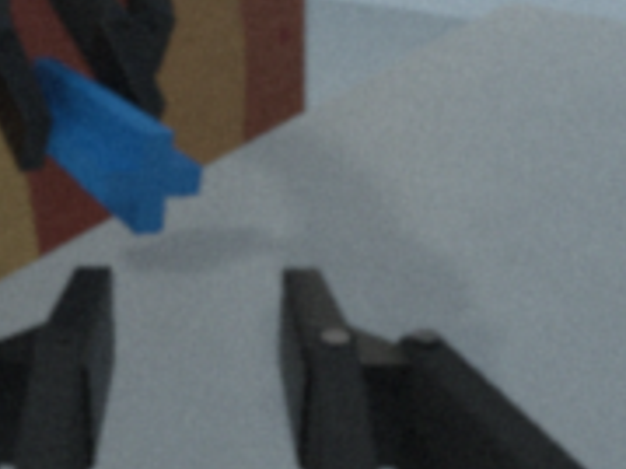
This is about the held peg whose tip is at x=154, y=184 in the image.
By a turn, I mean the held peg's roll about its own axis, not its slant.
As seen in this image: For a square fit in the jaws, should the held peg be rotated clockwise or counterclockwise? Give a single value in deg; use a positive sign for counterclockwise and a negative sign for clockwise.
+6.6
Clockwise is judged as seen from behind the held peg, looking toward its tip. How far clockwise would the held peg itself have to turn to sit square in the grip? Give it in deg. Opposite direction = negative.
+6.6
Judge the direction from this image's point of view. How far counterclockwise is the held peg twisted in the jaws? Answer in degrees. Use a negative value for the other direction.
-6.6
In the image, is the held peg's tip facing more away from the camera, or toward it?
Toward
